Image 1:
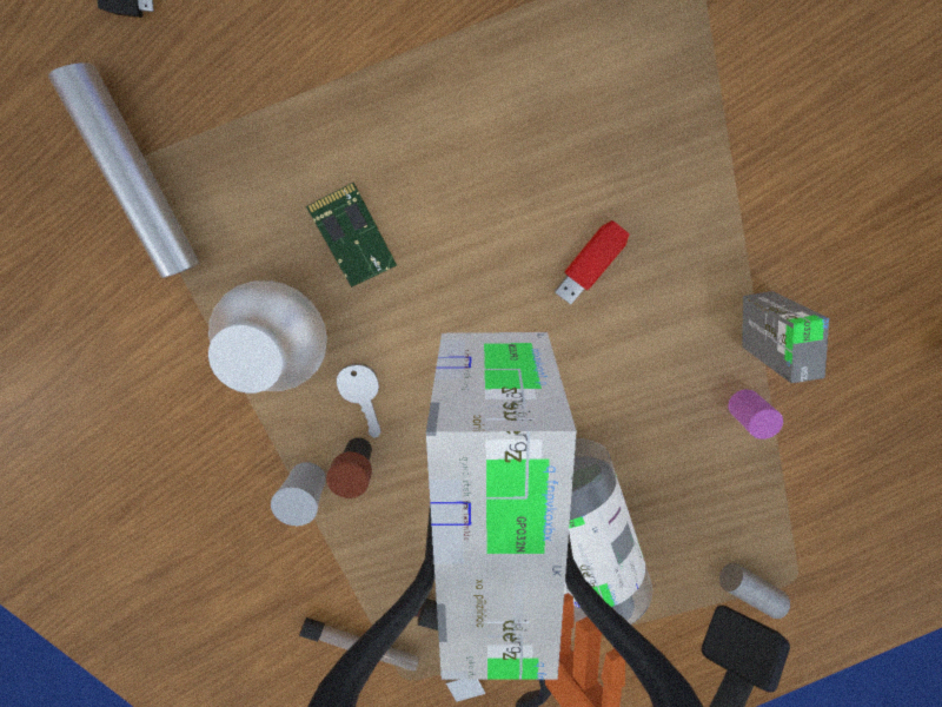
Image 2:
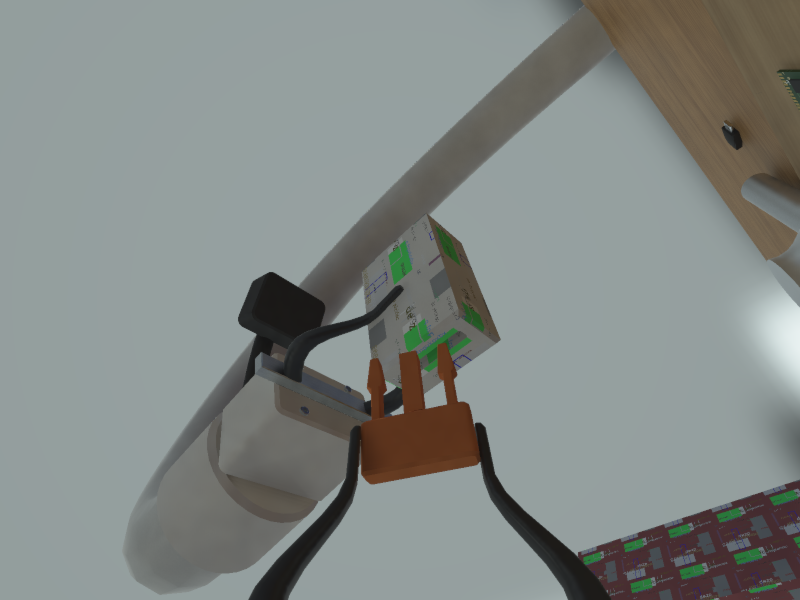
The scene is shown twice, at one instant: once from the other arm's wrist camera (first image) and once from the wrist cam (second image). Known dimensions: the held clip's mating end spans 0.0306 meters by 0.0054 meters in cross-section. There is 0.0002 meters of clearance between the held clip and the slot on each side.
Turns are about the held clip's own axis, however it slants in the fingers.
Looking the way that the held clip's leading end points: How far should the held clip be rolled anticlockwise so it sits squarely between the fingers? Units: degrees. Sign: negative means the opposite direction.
-14
